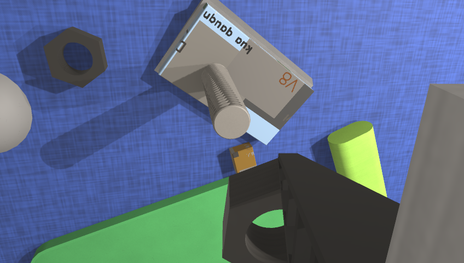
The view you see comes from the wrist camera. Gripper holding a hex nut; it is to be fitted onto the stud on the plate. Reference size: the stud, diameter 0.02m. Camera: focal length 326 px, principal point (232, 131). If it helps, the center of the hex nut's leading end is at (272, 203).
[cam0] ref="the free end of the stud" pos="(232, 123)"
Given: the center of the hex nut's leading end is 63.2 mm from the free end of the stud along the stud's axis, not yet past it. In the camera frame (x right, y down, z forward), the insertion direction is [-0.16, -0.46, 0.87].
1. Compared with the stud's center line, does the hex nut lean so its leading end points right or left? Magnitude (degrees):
right, 6°

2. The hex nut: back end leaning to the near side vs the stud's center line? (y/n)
yes

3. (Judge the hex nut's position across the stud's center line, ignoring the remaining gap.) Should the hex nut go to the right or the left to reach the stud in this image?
The left
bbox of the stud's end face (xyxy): [214, 106, 249, 138]
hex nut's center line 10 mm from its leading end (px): (276, 222)
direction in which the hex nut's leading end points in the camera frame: [-0.02, -0.39, 0.92]
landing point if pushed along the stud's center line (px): (239, 122)
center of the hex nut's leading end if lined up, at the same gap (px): (261, 205)
